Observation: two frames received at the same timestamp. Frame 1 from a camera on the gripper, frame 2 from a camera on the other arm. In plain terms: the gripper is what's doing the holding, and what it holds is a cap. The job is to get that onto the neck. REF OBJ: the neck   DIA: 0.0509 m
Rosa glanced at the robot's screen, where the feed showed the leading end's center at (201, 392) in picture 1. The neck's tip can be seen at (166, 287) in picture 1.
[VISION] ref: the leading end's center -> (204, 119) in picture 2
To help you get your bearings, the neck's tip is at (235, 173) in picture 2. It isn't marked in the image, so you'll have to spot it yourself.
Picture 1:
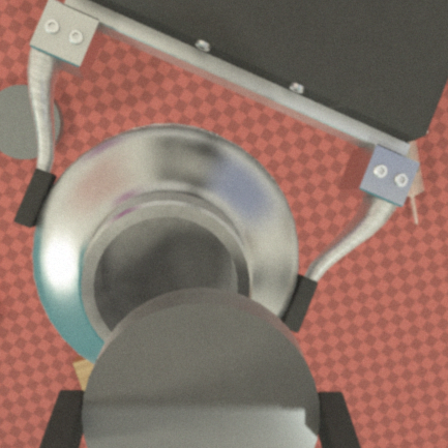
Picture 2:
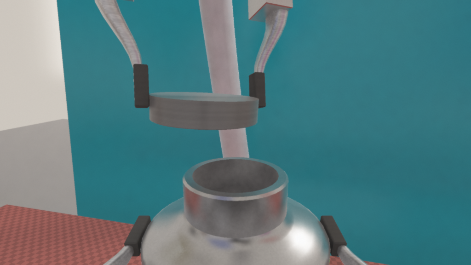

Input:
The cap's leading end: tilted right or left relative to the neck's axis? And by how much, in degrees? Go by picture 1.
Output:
Right, 3 degrees
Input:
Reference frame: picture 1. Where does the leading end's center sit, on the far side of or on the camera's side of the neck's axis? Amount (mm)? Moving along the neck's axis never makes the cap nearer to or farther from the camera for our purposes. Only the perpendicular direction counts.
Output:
Far side, 20 mm
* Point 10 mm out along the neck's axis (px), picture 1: (165, 299)
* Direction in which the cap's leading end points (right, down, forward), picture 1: [-0.01, -0.14, 0.99]
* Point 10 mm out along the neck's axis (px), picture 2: (235, 153)
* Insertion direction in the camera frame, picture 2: [0.00, 0.97, 0.22]
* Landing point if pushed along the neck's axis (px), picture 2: (206, 162)
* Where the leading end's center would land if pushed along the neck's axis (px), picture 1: (197, 351)
